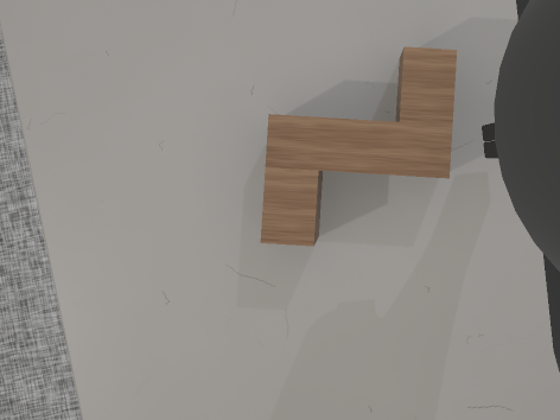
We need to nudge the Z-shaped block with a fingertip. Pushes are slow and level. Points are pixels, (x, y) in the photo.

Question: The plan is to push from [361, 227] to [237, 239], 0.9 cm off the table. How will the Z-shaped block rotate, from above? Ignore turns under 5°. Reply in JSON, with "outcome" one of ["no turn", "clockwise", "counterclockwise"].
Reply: {"outcome": "clockwise"}
